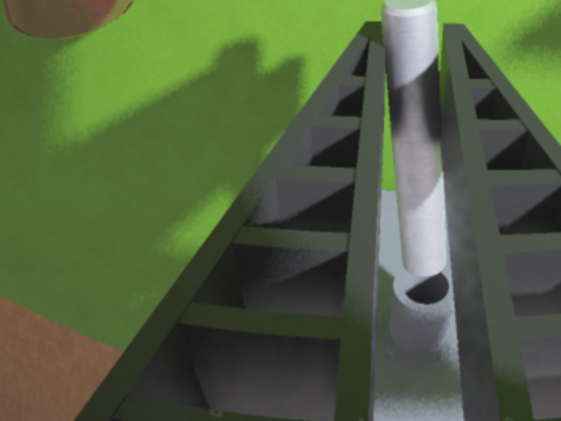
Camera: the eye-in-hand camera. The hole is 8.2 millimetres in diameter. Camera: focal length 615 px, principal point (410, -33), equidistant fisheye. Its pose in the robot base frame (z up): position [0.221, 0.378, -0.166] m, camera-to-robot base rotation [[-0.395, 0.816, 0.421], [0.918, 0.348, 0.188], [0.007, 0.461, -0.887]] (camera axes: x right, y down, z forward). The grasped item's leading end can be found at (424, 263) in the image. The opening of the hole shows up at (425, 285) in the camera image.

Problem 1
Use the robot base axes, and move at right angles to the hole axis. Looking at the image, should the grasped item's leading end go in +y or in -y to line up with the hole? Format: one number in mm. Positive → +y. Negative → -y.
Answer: 0.9
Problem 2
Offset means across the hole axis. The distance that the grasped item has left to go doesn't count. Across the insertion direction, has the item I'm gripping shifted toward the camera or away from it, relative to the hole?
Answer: It has shifted toward the camera.
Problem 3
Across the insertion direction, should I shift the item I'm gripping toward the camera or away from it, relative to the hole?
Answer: I should shift it away from the camera.
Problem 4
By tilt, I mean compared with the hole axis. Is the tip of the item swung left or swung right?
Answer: It's swung right.
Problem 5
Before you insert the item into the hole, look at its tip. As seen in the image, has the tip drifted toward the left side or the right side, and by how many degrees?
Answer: The right side, 8 degrees
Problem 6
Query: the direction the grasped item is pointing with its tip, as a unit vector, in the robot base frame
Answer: [0.88, 0.44, 0.16]
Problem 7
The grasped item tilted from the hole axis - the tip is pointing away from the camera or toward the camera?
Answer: toward
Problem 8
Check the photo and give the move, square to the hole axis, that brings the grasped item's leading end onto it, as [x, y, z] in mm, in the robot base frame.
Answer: [-0.3, 0.9, -1.0]
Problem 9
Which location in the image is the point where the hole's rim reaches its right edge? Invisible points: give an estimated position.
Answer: (449, 288)
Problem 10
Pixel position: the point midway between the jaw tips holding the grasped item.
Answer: (412, 68)
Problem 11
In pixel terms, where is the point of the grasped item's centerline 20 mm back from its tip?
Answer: (418, 169)
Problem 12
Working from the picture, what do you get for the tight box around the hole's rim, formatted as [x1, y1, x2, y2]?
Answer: [402, 266, 449, 304]
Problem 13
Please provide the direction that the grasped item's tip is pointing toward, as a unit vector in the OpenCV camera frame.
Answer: [0.06, 0.95, 0.32]
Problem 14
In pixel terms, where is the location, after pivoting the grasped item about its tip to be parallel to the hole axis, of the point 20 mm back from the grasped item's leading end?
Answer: (435, 184)
